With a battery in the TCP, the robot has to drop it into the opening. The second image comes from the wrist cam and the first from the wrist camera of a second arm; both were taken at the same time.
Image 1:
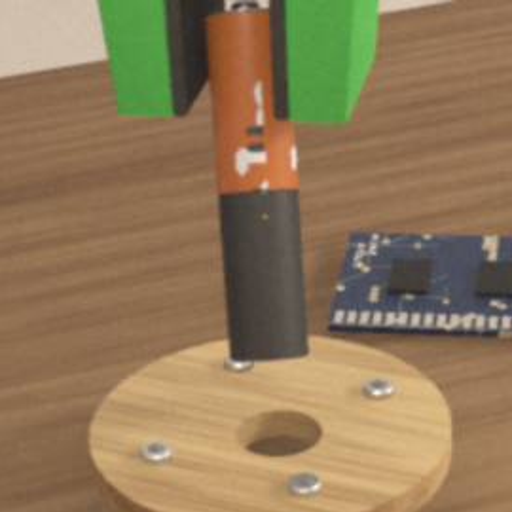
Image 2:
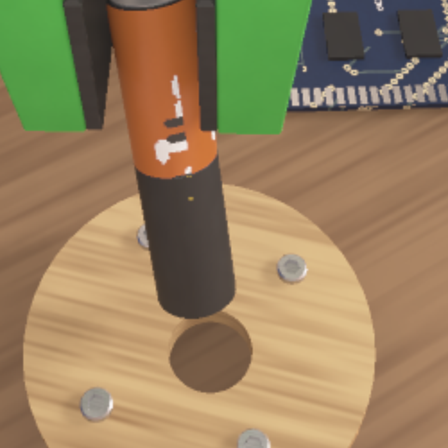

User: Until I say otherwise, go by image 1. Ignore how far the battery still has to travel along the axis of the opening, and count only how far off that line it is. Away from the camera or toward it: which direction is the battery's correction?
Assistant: Toward the camera.
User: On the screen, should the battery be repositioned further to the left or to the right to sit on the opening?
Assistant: It should be repositioned further to the right.
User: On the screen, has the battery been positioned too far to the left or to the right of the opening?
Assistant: It has been positioned too far to the left.
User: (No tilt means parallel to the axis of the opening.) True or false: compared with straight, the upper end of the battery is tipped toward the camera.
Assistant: False
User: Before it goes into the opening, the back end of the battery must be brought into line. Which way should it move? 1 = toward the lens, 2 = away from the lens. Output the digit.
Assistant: 1
